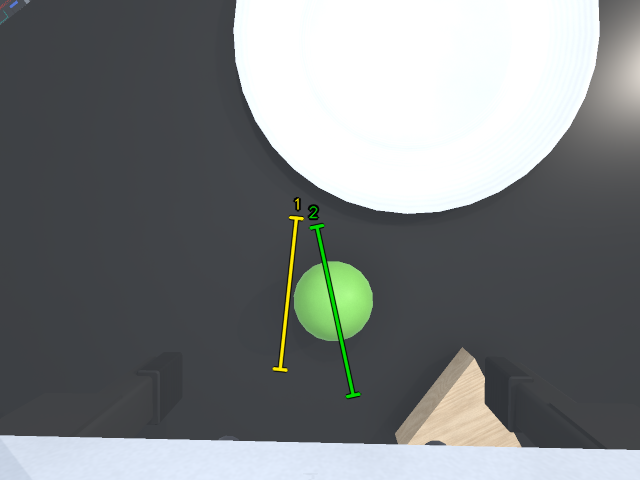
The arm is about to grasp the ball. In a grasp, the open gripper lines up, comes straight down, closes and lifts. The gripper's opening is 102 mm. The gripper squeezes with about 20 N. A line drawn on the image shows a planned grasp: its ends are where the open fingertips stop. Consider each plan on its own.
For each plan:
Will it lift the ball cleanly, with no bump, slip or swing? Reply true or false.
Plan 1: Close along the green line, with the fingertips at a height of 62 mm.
false
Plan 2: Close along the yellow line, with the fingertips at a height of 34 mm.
false
